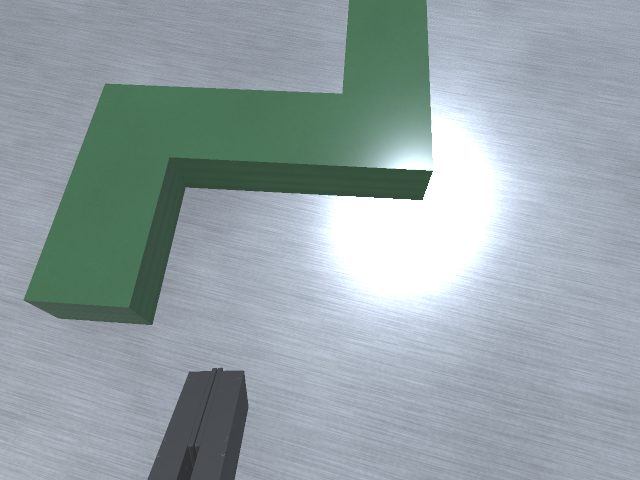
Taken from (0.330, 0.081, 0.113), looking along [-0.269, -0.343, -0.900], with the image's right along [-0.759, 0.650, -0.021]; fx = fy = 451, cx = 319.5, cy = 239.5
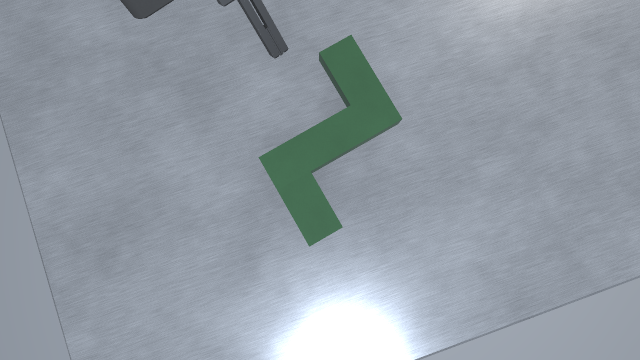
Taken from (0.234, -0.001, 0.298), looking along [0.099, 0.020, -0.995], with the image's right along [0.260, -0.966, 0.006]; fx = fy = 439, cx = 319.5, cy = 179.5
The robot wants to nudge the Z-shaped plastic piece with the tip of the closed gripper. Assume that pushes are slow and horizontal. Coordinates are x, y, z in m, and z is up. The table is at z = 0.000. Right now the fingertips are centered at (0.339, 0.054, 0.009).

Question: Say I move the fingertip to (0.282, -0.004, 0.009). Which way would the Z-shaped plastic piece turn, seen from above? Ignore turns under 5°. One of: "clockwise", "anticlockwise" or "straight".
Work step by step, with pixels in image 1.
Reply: The push goes from (220, 385) to (265, 103).
In image 1, it goes mostly up.
The center of mass is at (262, 141). Projected to the push's height, it's at (261, 137).
The push's line passes through the center of mass.
Pushing up, through the center of mass, slides it with almost no turn.
Answer: straight

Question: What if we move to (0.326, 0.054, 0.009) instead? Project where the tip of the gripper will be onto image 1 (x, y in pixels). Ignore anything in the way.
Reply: (267, 346)

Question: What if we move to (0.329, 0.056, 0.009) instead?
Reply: (261, 362)

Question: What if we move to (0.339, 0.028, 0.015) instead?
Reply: (150, 293)
